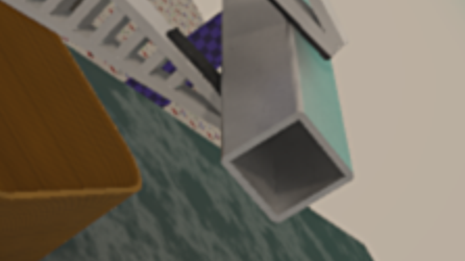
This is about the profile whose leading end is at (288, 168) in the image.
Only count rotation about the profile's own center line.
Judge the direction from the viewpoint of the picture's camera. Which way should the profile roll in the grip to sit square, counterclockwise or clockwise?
Counterclockwise

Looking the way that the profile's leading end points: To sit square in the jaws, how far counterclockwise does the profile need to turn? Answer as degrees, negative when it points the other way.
-12
